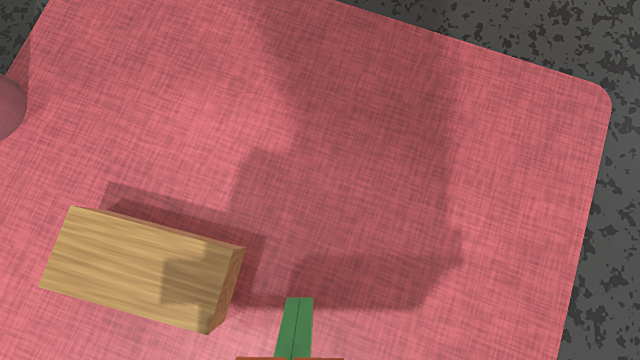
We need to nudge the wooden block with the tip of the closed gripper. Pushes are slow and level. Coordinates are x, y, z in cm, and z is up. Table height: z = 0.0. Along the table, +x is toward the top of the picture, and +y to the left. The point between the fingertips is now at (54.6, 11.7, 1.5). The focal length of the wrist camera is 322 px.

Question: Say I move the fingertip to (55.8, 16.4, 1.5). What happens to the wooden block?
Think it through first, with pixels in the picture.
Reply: The push goes from (300, 308) to (199, 279).
In the picture, it goes mostly left.
The center of mass is at (150, 265).
The push's line passes through the center of mass.
Pushing left, through the center of mass, slides it with almost no turn.
Answer: It slides along with almost no turn.

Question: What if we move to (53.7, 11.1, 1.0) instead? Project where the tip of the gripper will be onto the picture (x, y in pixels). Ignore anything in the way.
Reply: (314, 327)

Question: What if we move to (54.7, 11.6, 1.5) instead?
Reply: (302, 305)

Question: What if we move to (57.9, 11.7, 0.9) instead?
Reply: (301, 235)
